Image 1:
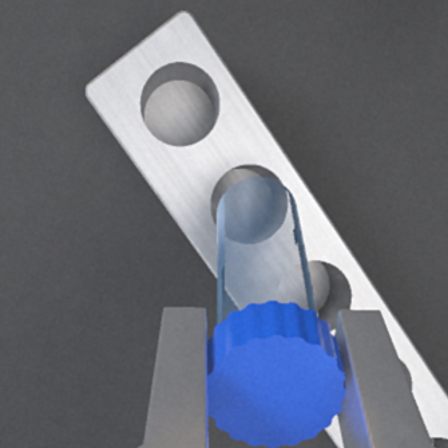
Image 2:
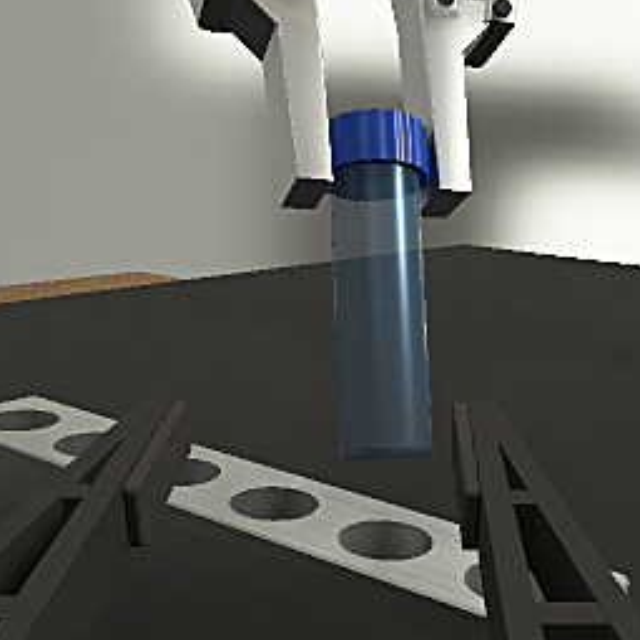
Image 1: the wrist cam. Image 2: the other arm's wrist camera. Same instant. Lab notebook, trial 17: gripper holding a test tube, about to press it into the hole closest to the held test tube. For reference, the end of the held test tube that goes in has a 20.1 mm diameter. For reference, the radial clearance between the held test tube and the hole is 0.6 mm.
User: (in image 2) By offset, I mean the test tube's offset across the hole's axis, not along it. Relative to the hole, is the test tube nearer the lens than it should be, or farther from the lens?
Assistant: Farther

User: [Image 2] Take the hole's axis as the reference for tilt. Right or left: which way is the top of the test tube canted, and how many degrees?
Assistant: Left, 7 degrees

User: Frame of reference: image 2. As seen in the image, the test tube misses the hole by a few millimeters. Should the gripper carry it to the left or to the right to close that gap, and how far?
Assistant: To the right, 1.0 mm

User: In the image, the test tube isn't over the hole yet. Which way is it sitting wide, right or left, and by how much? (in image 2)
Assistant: Left, 1.0 mm

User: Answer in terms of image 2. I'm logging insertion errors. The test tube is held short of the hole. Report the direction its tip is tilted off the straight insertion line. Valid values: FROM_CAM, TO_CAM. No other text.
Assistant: TO_CAM

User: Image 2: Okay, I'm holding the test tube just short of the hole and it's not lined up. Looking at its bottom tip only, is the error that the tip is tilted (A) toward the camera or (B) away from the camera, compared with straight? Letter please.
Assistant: A

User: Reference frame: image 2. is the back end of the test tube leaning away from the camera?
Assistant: yes
